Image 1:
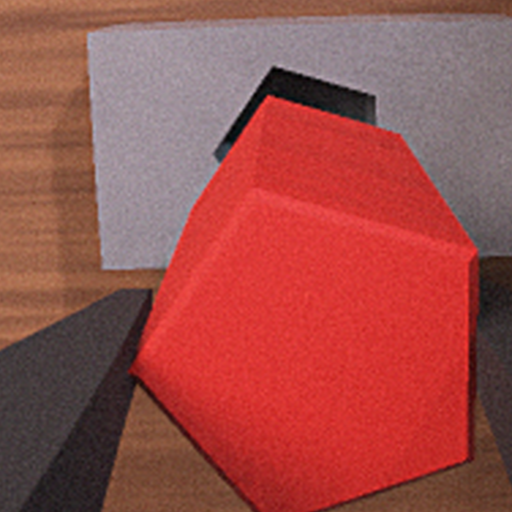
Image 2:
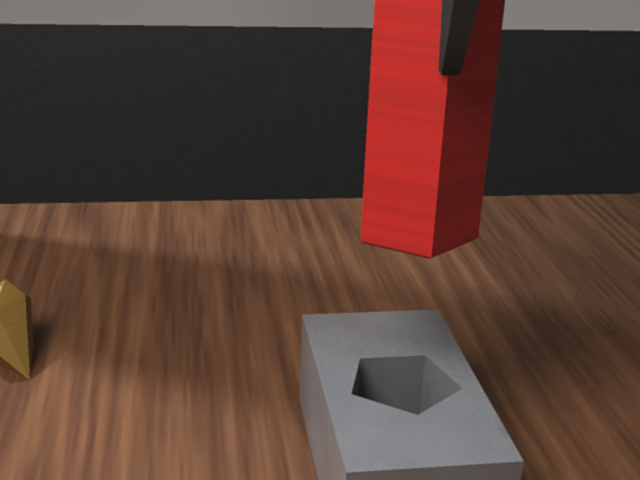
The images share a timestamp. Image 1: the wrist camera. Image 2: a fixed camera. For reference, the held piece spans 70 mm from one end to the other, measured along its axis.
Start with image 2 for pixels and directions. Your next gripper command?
It's lined up and straight, so push it straight in.
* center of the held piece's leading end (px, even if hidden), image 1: [307, 202]
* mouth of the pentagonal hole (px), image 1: [303, 151]
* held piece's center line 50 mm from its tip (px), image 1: [315, 303]
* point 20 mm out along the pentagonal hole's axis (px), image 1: [304, 170]
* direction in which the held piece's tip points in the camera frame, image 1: [-0.06, -0.22, 0.97]
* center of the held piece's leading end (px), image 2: [414, 234]
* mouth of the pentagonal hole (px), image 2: [403, 381]
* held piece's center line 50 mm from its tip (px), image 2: [429, 58]
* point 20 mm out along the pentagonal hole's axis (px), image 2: [408, 322]
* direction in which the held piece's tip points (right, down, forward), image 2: [-0.04, 0.92, 0.39]
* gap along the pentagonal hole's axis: 48 mm
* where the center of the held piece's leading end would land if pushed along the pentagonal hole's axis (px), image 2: [402, 381]
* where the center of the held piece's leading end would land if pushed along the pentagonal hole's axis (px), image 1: [303, 150]
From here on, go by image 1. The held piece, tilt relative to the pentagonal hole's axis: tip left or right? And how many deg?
0°
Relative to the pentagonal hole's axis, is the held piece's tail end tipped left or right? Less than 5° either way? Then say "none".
none
